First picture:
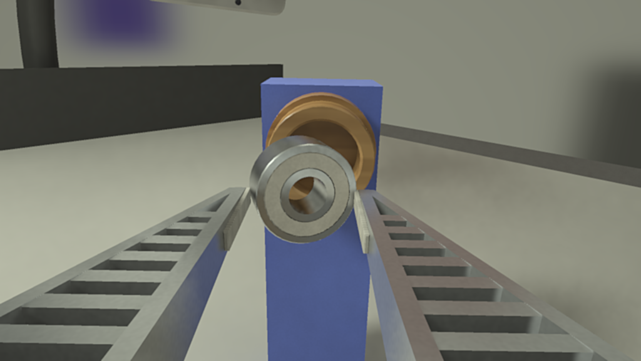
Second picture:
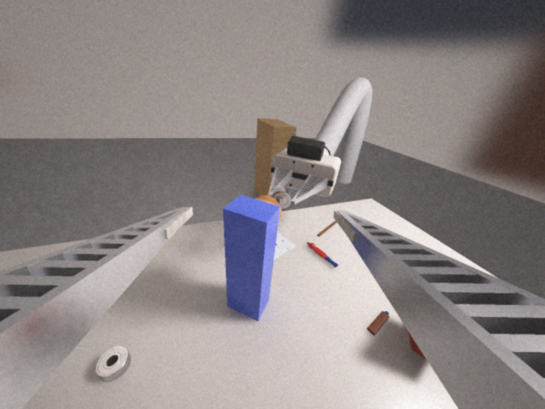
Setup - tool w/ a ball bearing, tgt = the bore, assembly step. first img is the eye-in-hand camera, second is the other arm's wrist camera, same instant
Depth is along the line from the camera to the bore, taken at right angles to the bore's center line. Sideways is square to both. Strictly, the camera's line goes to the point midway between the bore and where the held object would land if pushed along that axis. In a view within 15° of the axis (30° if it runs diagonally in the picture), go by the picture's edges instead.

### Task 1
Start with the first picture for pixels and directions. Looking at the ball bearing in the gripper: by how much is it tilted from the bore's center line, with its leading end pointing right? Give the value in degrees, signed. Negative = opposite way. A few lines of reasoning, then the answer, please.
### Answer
Leading end at [296, 182]
10 mm back along its center line: [305, 193]
If it were straight, that would be at [294, 194]
The difference has a component of 11.1 px right
At about 3.75 px/mm, that's 11.1 / 3.75 = 3.0 mm
Its tail end leans asin(3.0 / 10) = 17° that way, so its leading end points left
Answer: -17
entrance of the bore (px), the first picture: [320, 160]
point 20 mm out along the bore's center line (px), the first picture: [320, 177]
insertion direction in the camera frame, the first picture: [0.00, -0.32, 0.95]
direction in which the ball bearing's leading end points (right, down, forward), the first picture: [-0.30, -0.28, 0.91]
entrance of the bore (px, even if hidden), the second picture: [267, 209]
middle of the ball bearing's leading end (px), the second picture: [280, 200]
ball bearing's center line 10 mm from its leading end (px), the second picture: [281, 196]
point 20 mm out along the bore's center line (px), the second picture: [273, 202]
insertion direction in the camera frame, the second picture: [-0.39, 0.43, -0.81]
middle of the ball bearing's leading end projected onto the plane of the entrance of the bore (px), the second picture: [272, 209]
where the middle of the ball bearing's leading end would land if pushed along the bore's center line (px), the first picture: [301, 156]
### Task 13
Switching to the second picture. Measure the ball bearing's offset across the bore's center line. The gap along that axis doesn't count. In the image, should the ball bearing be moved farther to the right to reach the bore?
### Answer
No
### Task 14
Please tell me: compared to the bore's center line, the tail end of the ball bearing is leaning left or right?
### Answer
left
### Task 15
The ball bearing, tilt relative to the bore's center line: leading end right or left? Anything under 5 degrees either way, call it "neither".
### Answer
right
